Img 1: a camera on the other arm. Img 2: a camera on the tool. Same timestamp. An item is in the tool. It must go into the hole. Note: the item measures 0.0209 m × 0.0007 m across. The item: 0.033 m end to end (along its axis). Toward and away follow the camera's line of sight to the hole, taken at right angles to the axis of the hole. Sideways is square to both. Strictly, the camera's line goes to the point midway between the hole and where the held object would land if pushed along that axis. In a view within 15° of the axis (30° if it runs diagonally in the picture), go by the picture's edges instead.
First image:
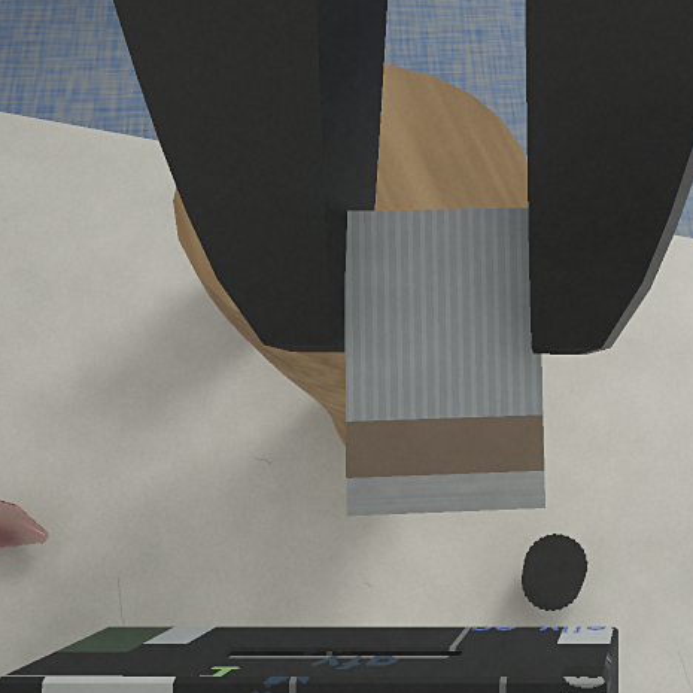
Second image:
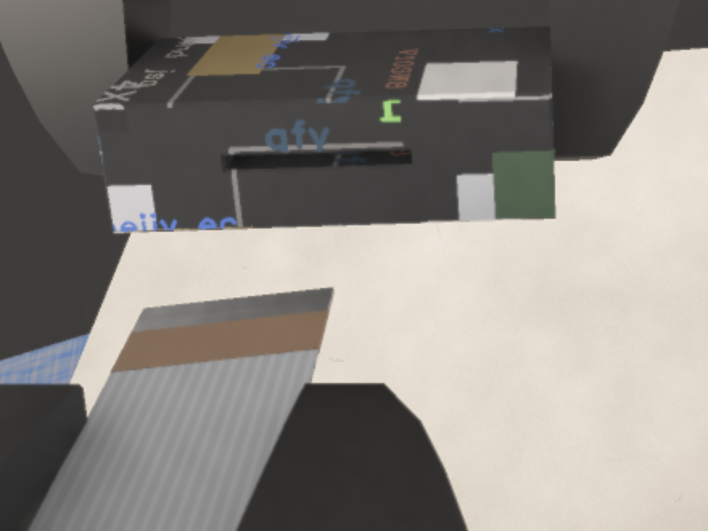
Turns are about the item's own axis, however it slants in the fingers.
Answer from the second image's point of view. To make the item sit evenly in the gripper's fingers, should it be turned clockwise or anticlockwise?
clockwise

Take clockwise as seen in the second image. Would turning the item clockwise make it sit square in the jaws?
yes

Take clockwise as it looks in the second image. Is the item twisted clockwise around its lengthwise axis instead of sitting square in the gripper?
no
